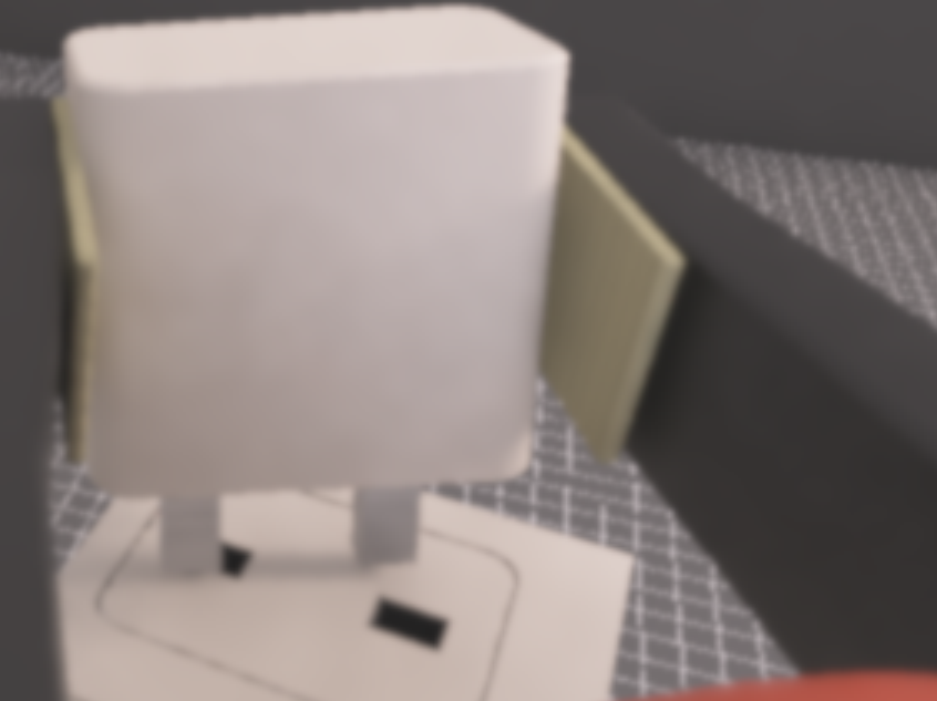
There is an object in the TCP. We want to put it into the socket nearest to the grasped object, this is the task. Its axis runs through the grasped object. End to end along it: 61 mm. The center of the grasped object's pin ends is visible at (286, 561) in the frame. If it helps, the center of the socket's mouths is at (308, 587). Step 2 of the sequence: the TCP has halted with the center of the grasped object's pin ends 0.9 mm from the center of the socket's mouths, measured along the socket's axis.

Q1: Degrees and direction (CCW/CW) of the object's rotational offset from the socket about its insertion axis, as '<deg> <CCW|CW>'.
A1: 31 CCW
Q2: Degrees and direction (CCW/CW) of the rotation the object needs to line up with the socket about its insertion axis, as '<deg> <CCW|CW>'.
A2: 31 CW
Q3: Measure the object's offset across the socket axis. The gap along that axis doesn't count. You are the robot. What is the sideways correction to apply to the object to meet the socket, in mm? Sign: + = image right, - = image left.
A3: +3 mm
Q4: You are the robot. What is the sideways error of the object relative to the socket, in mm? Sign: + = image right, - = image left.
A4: -3 mm
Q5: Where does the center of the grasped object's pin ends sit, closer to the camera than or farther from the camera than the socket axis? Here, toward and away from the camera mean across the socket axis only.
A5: farther
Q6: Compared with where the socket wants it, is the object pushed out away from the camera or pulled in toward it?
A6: Pushed out
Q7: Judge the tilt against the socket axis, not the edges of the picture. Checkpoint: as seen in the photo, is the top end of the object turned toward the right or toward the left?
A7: left
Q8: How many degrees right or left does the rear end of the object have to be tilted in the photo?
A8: 4° right.
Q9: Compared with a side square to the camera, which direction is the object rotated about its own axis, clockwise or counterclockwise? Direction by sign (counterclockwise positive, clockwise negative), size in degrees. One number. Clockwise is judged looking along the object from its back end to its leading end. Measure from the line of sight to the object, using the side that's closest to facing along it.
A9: 14
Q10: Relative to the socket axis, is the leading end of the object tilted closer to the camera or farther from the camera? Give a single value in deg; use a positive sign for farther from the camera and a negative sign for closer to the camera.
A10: -5
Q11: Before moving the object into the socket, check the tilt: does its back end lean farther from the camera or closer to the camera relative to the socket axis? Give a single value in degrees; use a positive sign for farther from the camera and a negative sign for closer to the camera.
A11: 5
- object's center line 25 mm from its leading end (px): (291, 366)
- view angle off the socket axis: 48°
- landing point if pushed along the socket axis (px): (285, 567)
